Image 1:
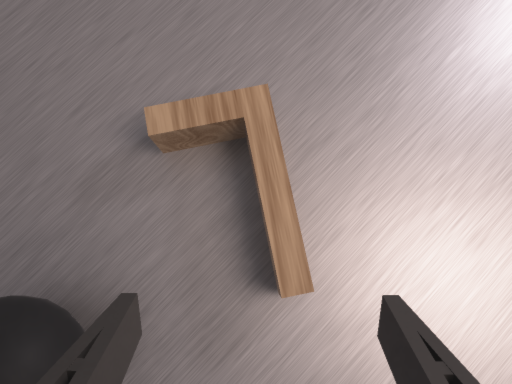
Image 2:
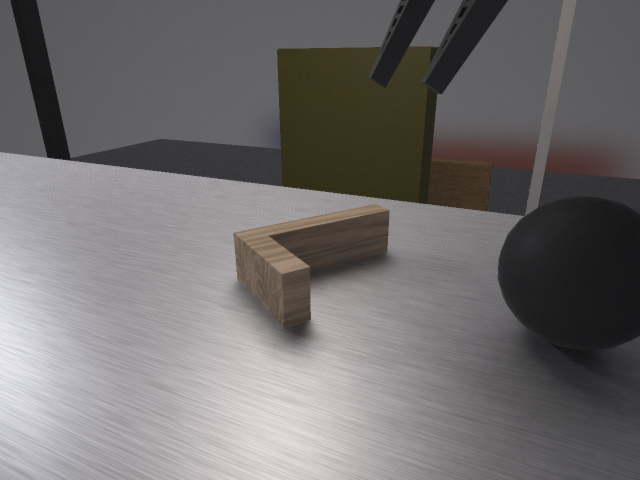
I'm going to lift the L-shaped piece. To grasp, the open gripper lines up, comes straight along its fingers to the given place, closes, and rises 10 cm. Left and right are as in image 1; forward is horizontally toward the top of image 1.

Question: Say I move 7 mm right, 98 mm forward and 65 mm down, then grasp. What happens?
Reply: The fingers miss it, and close on air.
